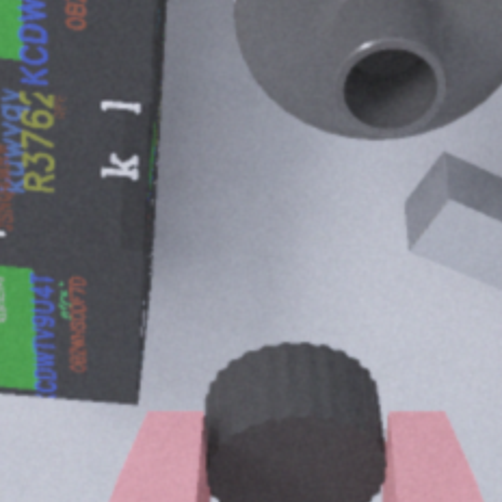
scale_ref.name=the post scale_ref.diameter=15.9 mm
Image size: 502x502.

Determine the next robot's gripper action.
Tilt the grasped part's back end 3 degrees left, pivoting on its leading end. Shift the grasped part 14.7 mm right and 20.2 mm to the near side. Then push it straight on.
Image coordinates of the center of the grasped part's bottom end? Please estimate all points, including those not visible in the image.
[292, 402]
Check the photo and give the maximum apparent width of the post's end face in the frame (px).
115 px
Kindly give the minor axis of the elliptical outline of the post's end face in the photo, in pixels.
97 px
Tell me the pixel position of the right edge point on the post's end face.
[448, 87]
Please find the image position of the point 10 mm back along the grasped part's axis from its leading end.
[296, 462]
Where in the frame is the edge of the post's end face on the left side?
[333, 92]
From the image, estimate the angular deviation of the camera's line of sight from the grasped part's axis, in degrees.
48 degrees
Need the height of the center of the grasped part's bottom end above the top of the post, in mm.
39.0 mm
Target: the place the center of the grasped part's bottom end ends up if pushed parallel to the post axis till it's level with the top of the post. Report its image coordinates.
[292, 209]
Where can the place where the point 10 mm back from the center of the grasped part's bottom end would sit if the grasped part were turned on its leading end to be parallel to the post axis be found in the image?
[291, 462]
